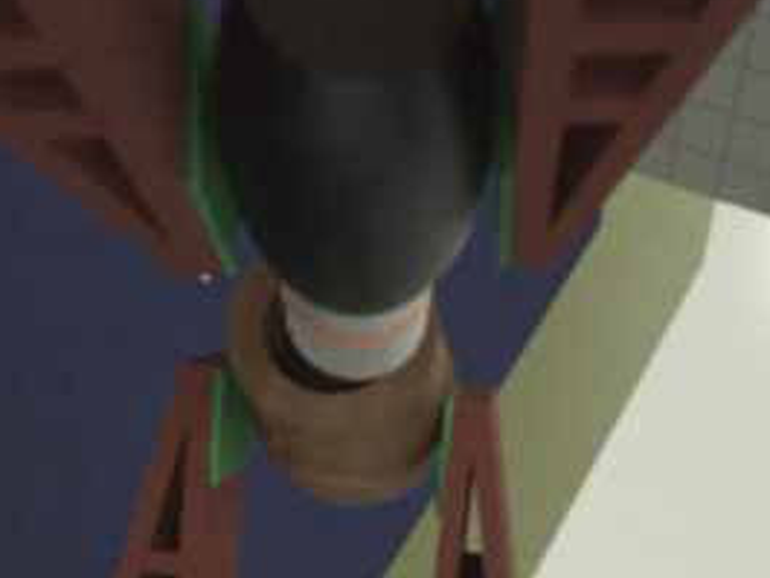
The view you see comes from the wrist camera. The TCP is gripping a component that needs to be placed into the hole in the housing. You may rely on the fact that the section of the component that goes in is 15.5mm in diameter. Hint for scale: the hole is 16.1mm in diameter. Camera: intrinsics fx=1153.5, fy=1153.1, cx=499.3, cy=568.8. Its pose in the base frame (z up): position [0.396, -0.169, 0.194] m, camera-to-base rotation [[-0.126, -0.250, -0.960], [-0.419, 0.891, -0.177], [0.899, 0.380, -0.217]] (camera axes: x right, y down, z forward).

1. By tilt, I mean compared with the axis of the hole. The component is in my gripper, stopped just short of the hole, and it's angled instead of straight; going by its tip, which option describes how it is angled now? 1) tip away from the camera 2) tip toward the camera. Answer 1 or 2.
1

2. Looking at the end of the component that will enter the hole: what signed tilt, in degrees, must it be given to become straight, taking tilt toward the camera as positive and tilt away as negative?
4°

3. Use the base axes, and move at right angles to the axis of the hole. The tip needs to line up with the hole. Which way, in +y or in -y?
+y

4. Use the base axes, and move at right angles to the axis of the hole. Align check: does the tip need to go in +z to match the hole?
no

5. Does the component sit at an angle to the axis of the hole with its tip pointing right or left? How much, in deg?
left, 5°

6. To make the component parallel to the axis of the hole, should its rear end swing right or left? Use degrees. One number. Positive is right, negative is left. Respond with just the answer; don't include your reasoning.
-5

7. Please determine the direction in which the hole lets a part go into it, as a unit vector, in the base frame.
[-0.99, 0.00, -0.16]

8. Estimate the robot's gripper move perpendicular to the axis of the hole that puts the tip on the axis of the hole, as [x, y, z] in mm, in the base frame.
[0.4, 1.4, -2.7]

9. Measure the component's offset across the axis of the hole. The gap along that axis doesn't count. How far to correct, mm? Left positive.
3.0 mm

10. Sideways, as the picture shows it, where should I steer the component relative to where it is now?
Further left
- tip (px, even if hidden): [356, 314]
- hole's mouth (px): [332, 327]
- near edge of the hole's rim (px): [351, 392]
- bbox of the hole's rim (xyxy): [262, 262, 403, 394]
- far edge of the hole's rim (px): [315, 265]
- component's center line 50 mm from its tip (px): [358, 45]
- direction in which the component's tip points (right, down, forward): [-0.12, 0.15, 0.98]
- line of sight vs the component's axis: 21°
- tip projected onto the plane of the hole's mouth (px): [359, 327]
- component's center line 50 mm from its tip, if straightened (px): [281, 20]
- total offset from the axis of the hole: 3.1 mm
